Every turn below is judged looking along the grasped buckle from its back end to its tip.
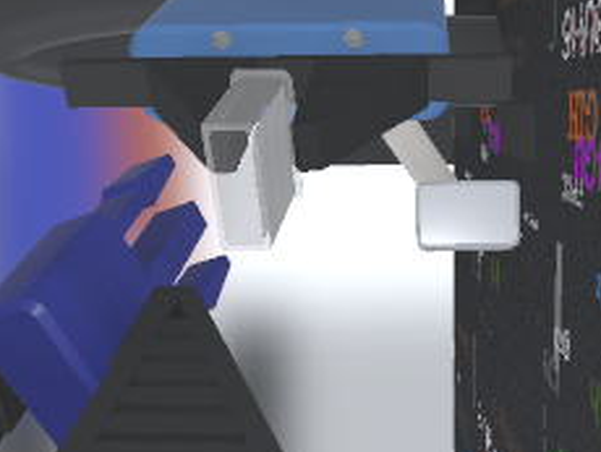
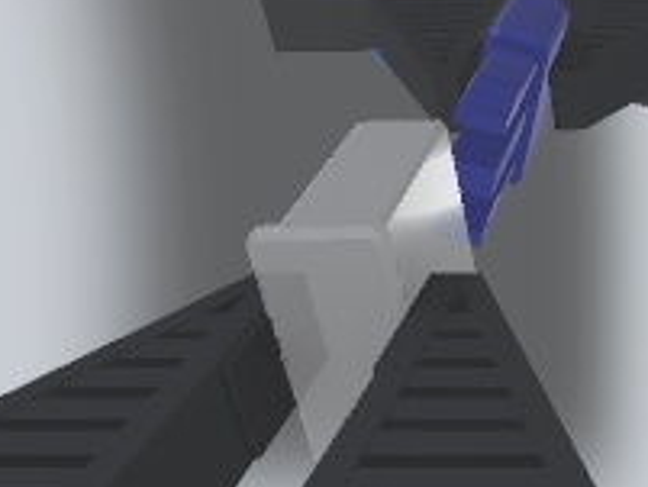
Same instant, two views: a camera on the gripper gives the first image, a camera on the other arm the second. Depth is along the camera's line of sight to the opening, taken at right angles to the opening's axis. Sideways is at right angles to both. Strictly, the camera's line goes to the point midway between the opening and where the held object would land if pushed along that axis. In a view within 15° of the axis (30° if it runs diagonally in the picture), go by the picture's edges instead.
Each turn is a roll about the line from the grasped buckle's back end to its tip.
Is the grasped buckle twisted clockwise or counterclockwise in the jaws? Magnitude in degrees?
19 degrees counterclockwise

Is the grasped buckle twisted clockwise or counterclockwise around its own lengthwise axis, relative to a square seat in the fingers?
counterclockwise
